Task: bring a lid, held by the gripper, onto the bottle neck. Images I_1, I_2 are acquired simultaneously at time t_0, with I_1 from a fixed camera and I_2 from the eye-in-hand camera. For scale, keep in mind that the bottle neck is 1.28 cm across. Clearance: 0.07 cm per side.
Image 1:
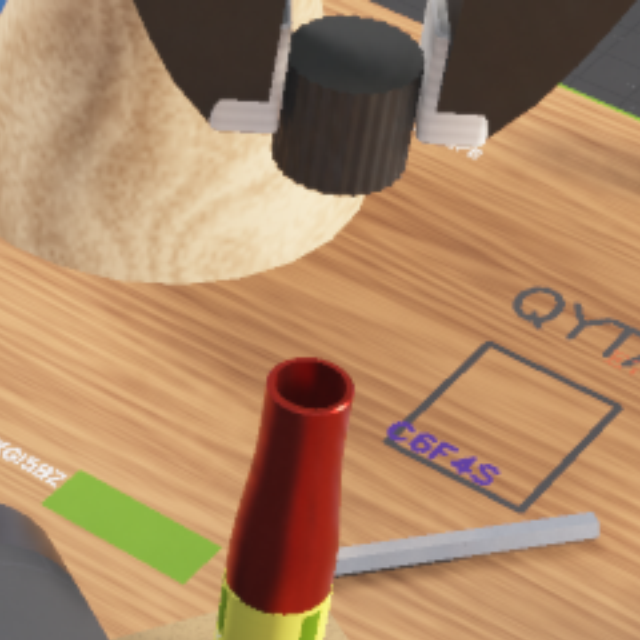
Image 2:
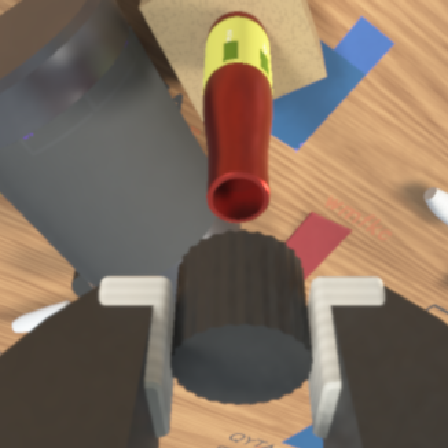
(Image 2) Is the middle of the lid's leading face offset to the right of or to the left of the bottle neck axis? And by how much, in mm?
Right, 0.3 mm

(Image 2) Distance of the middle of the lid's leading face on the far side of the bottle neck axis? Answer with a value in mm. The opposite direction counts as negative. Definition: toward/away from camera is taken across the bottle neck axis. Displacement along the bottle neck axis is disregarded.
-11.2

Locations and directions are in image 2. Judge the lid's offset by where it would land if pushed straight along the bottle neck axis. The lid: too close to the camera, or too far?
Too close

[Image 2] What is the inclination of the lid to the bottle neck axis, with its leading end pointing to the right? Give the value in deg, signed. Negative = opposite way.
0
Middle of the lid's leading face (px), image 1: (338,155)
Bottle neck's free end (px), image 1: (310,384)
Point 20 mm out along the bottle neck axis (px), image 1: (329,274)
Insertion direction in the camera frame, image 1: [-0.03, 0.69, 0.73]
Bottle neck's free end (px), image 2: (238,199)
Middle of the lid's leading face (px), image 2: (240,277)
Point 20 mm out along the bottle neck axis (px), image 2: (238,271)
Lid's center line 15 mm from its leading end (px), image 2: (241,359)
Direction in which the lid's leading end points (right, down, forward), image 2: [0.01, -0.78, 0.62]
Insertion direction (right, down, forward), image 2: [0.01, -0.78, 0.62]
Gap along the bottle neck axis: 31.9 mm
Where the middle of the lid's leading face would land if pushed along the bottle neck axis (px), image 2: (239,151)
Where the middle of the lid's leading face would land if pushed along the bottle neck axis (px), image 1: (309,334)
